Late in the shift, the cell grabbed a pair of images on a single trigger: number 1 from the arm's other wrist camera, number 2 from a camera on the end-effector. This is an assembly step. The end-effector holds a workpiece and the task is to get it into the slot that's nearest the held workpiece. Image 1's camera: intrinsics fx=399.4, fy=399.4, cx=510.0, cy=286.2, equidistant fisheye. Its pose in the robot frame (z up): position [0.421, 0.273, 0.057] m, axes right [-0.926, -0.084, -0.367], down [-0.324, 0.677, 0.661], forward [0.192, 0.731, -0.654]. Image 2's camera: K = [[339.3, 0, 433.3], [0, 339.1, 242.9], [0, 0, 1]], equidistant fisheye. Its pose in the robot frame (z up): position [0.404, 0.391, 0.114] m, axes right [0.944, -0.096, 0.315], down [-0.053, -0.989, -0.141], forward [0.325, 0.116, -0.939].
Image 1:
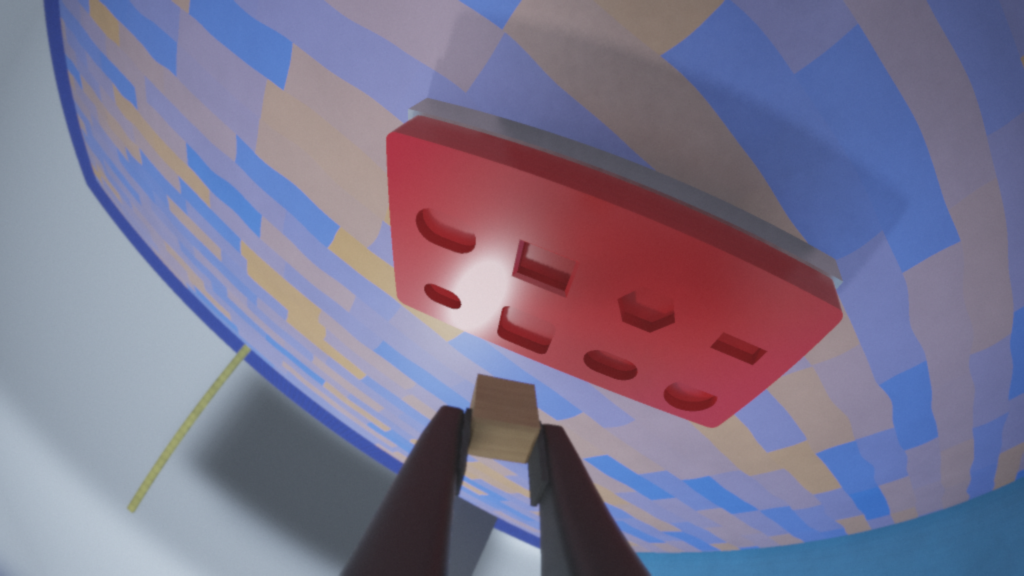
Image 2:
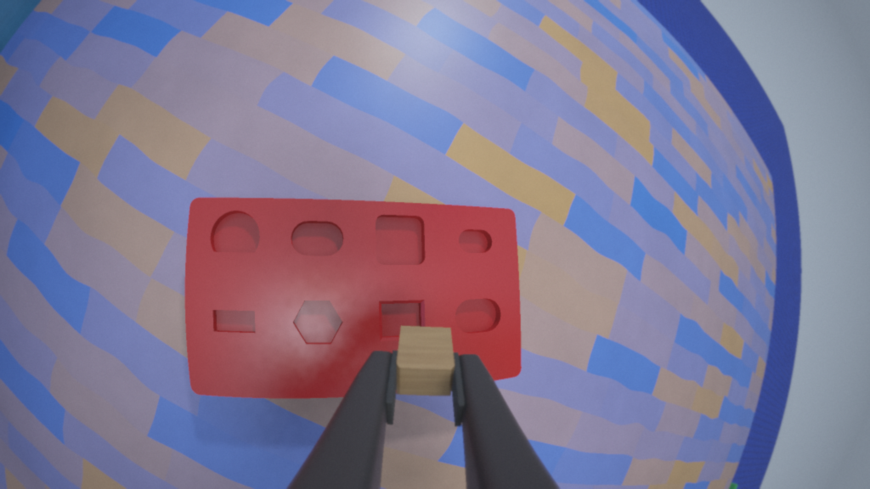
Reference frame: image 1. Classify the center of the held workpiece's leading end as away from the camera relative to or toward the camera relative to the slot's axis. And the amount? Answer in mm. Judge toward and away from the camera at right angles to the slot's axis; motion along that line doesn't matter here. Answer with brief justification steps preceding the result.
Image 1: leading end at [501, 395], slot at [543, 269]
Image 2: leading end at [425, 340], slot at [402, 320]
Let g be the gap along the axis, d the offset away from image 1's camera, and s the offset to the right in image 1
s ≈ 4.9 mm
In image 1 it looks 36.0 mm out along the axis: 0.7 g + 0.71 d - 0.02 s = 36.0
In image 2 it looks 4.1 mm across the axis (down is positive): -0.96 d + 0.27 s = 4.1
Solving: g = 54.5 mm, d = -2.9 mm
Answer: 2.9 mm toward

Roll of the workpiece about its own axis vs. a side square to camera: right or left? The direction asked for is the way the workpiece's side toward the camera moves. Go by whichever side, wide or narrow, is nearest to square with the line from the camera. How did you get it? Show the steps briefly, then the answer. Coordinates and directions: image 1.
Across its leading end, its midline runs from [476, 390] to [525, 399]
Square to the camera, that would run from [475, 394] to [526, 395]
So it's rolled about 13° right
Answer: right

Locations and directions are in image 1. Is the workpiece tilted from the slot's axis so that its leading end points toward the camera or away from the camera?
away
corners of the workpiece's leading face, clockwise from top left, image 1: [480, 374], [530, 384], [521, 414], [472, 405]
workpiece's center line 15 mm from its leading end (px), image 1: [501, 430]
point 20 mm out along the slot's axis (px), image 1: [525, 307]
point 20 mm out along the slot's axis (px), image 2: [413, 323]
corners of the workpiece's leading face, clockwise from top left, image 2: [403, 326], [447, 328], [445, 353], [403, 352]
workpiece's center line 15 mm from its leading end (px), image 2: [424, 370]
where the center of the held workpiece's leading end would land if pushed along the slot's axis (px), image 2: [392, 325]
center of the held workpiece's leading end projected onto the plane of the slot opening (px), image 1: [558, 270]
